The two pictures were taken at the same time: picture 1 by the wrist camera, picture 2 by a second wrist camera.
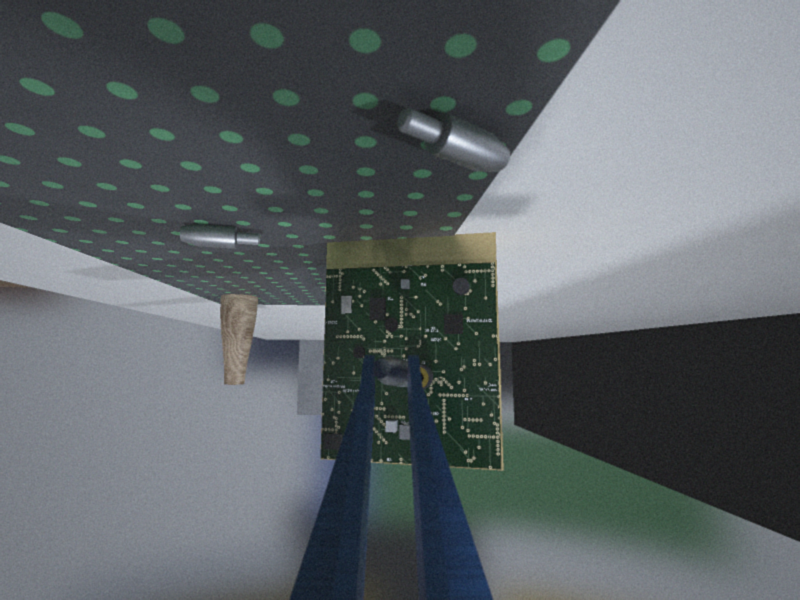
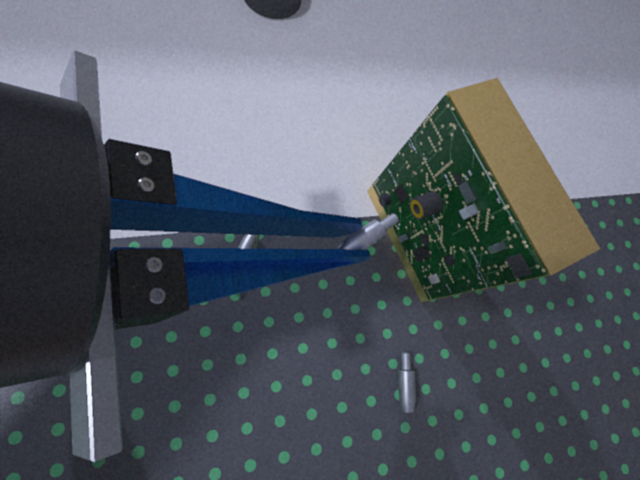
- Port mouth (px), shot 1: (417, 377)
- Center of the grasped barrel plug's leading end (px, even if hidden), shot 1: (413, 375)
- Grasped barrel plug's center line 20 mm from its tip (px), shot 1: (396, 372)
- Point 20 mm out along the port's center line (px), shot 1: (410, 379)
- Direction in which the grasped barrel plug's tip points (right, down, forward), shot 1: [0.37, 0.25, 0.89]
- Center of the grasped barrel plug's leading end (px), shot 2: (396, 217)
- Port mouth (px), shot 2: (416, 208)
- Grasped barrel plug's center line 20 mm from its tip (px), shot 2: (365, 237)
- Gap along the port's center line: 12.1 mm
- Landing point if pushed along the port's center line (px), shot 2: (415, 209)
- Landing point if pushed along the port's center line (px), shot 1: (417, 374)
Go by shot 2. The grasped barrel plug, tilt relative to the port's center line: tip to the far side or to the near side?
Near side
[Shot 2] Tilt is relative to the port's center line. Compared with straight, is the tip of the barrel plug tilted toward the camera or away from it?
The tip is tilted 5° toward the camera.
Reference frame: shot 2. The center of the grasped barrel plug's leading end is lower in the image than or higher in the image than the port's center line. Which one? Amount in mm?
0.2 mm lower
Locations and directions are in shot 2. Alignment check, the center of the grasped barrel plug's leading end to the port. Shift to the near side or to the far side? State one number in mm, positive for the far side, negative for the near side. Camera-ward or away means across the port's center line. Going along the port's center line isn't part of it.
-1.2
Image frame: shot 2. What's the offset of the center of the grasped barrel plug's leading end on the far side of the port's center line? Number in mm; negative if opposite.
1.2
